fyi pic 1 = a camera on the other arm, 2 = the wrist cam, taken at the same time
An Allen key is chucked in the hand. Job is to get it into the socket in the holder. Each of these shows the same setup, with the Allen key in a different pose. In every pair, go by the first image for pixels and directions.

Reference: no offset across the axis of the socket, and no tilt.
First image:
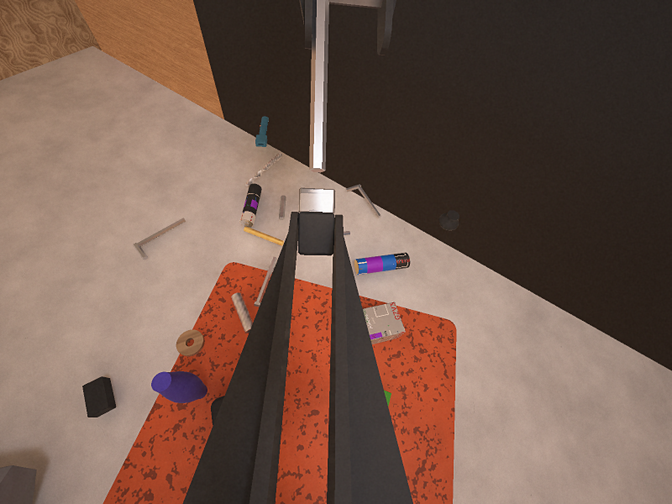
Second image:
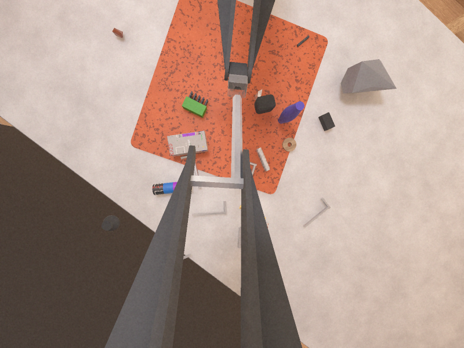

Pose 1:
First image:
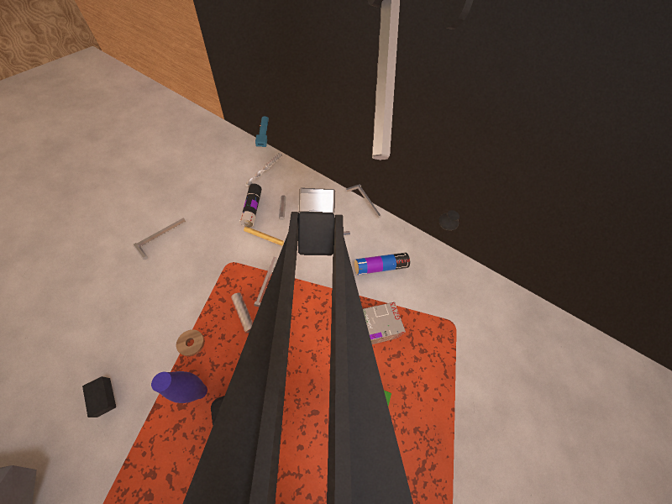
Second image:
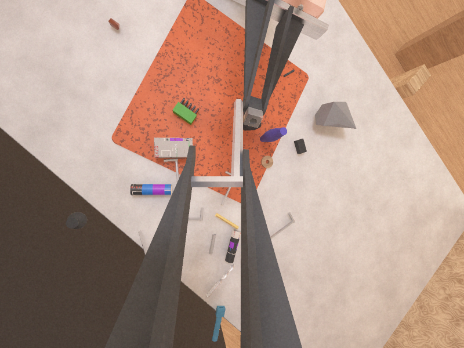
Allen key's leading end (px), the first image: [380, 157]
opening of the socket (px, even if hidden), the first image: [317, 191]
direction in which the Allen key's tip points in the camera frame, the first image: [-0.05, 1.00, 0.08]
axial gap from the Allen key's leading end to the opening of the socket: 8 mm
